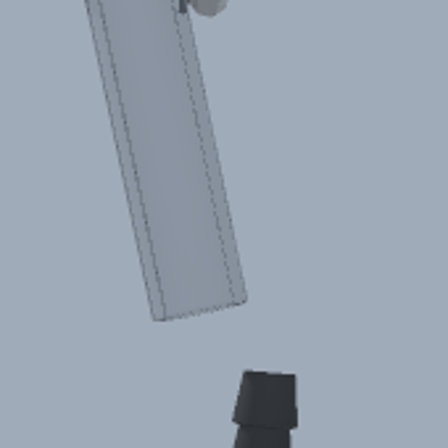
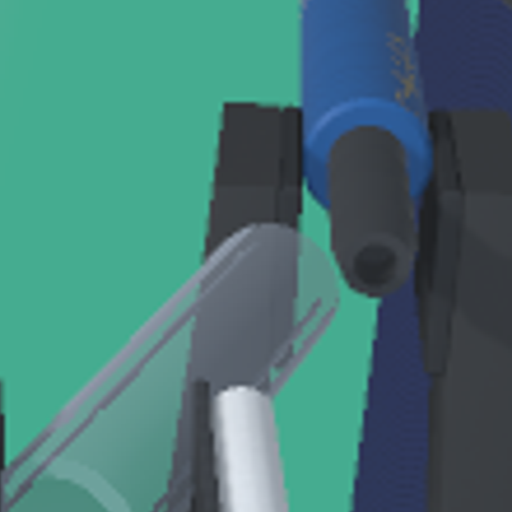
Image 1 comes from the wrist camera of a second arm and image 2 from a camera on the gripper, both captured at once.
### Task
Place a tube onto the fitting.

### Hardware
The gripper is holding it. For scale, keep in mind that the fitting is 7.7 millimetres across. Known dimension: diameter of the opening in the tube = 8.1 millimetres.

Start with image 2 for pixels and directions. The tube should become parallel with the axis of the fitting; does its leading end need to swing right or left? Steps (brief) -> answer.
Leading end at (275, 286)
30 mm back along its center line: (147, 434)
If it were straight, that would be at (271, 454)
The difference has a component of 123.0 px left
At about 14.11 px/mm, that's 123.0 / 14.11 = 8.7 mm
Its tail end leans asin(8.7 / 30) = 17° that way, so its leading end points right
=> Left
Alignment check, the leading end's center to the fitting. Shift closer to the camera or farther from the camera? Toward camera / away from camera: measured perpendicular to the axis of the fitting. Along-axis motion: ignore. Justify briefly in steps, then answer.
Image 2: leading end at (275, 286), fitting at (375, 265)
Image 1: leading end at (200, 312), fitting at (269, 372)
Let g be the gap along the axis, d the offset away from image 2's camera, and s the offset to the right in image 2
s ≈ -8.5 mm
In image 2 it looks 0.9 mm out along the axis: 0.38 g + 0.92 d + 0.06 s = 0.9
In image 1 it looks 6.1 mm out along the axis: 1.0 g = 6.1
Solving: g = 6.1 mm, d = -1.0 mm
=> Farther
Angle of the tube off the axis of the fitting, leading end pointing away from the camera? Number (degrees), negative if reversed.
3
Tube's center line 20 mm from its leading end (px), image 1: (164, 137)
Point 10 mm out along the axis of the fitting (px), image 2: (379, 312)
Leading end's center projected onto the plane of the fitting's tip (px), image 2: (275, 258)
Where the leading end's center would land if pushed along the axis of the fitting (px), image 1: (195, 365)
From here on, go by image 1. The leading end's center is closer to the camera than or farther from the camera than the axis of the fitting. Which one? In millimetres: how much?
0.4 mm closer
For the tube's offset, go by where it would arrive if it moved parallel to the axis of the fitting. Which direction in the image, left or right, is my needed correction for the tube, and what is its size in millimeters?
Right, 8.5 mm
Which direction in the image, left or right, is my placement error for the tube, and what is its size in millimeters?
Left, 8.5 mm
